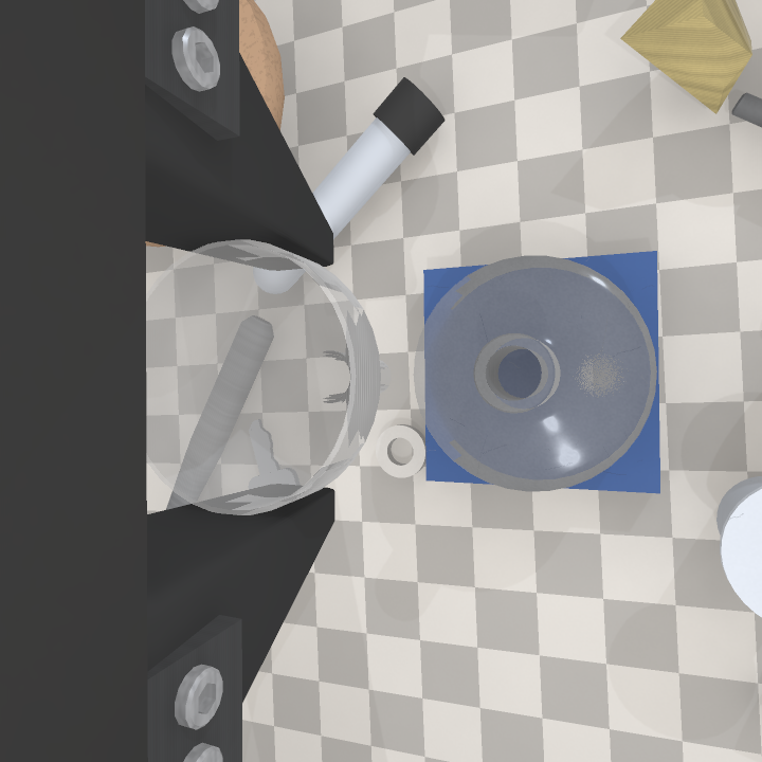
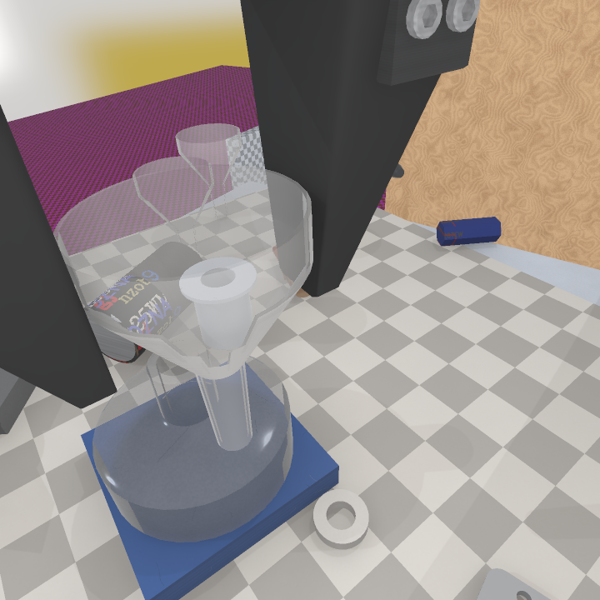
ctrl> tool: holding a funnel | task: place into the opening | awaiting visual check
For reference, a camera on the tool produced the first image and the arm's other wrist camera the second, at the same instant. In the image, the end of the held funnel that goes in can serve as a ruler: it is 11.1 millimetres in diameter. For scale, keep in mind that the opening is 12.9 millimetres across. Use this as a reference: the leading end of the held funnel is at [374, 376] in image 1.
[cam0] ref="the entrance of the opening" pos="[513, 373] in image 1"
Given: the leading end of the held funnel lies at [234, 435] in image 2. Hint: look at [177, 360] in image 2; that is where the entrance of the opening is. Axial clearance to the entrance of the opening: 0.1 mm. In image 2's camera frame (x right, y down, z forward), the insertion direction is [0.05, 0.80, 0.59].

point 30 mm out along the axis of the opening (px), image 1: [490, 372]
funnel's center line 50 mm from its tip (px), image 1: [269, 377]
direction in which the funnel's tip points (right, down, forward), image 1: [0.36, 0.00, 0.93]
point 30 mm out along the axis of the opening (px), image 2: [153, 278]
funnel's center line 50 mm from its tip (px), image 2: [198, 268]
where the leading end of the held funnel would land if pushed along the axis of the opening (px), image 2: [234, 435]
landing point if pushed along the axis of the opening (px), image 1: [375, 376]
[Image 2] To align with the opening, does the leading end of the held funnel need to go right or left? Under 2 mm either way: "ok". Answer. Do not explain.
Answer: left
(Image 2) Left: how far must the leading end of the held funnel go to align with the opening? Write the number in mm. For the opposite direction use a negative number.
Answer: +9.7
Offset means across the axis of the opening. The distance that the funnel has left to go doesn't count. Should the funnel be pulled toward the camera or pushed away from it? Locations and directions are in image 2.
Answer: pushed
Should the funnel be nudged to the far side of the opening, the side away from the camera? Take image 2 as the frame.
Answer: Yes
